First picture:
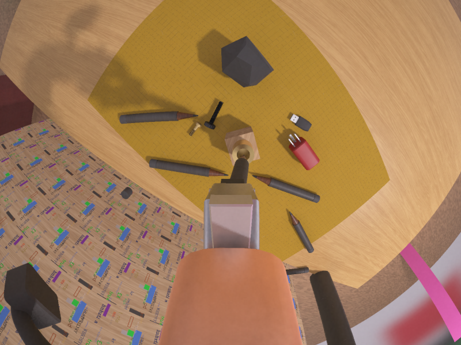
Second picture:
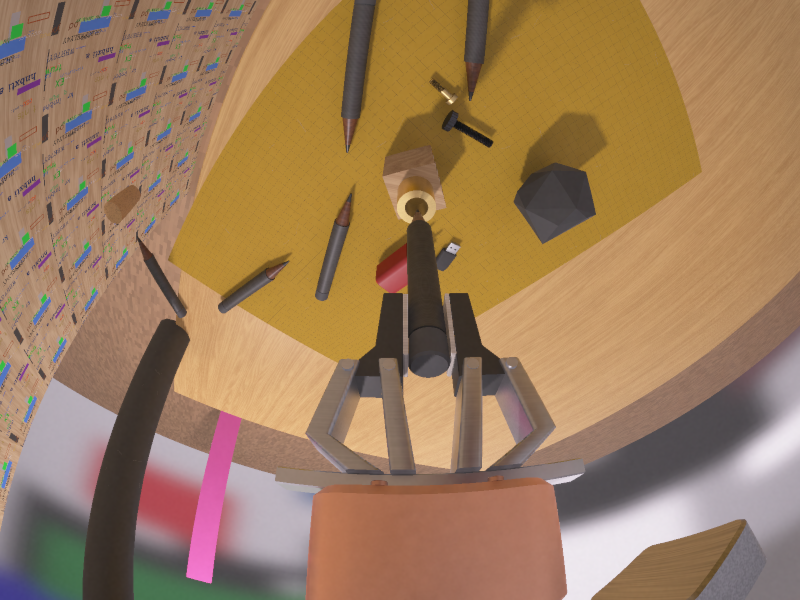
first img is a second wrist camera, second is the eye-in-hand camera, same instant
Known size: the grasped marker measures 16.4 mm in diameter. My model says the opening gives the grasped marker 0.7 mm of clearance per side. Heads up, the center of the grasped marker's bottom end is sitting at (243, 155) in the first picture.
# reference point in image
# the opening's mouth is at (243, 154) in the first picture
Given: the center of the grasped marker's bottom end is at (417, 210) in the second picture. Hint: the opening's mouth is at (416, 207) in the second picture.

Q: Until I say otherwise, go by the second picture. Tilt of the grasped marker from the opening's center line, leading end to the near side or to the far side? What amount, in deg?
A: Far side, 6 degrees

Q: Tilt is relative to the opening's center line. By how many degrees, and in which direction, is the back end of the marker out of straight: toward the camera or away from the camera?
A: 6°, toward the camera

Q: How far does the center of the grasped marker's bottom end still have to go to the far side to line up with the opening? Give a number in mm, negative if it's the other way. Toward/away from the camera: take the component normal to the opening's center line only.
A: -1

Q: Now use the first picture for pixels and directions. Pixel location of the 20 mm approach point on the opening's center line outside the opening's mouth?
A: (243, 160)

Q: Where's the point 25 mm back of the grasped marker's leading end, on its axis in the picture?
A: (242, 161)

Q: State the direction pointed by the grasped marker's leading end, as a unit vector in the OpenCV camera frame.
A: [0.12, -0.40, 0.91]

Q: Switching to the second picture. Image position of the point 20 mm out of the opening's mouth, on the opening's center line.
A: (417, 221)

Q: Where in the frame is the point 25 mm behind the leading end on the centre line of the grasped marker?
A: (418, 224)

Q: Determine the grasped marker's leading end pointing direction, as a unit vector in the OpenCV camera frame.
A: [-0.01, -0.63, 0.78]

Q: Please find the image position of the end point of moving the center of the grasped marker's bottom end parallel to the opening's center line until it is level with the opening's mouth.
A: (417, 208)

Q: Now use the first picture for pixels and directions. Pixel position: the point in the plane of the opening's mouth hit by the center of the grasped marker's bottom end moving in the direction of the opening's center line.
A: (243, 154)
